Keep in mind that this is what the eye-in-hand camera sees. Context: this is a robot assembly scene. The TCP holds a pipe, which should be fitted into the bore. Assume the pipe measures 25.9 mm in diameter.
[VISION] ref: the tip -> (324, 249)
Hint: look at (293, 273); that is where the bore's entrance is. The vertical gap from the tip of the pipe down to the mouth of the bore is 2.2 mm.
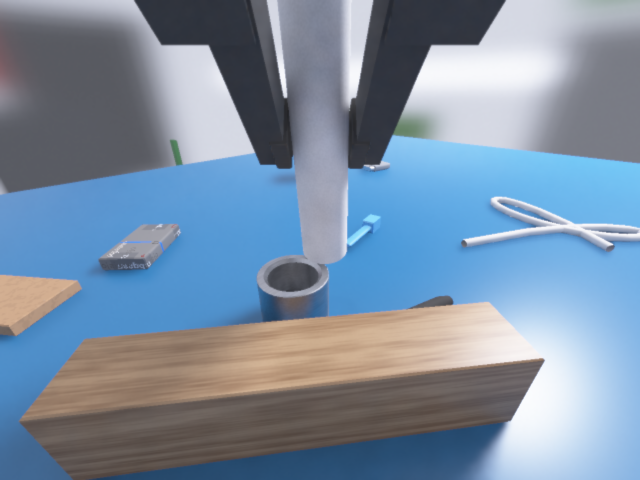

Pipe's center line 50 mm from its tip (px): (321, 170)
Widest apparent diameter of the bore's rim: 51 px
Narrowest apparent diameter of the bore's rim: 30 px
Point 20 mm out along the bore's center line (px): (290, 240)
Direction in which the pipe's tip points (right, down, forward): [0.04, 0.80, 0.60]
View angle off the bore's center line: 55 degrees
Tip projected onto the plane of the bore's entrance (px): (324, 252)
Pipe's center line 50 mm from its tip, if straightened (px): (324, 165)
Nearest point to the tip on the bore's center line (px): (292, 269)
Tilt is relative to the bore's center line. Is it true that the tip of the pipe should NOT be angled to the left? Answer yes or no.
no
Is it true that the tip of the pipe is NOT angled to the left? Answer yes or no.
yes
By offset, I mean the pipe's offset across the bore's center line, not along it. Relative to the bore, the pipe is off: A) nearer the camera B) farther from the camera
B
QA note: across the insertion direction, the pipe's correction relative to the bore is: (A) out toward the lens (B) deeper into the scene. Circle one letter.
A
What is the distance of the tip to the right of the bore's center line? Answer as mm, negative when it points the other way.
18.4
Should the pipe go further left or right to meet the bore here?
left
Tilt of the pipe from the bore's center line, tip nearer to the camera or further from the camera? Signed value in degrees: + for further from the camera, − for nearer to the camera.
9
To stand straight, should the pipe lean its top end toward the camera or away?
away
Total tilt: 9 degrees
